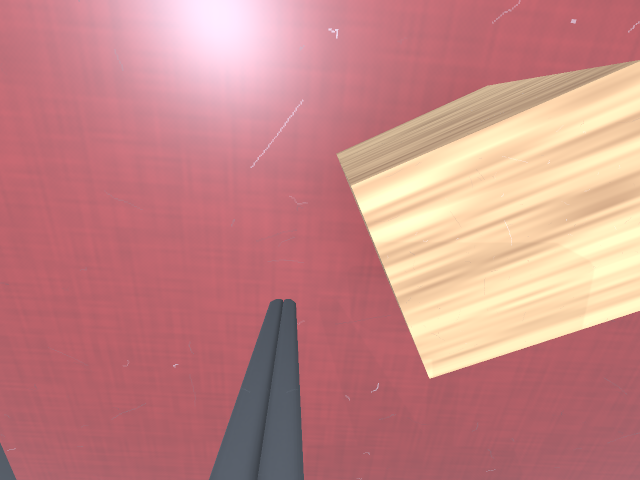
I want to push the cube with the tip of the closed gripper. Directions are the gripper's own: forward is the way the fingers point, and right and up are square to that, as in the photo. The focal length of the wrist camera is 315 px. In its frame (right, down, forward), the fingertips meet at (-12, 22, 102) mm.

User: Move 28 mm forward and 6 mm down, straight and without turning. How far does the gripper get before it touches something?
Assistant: All the way
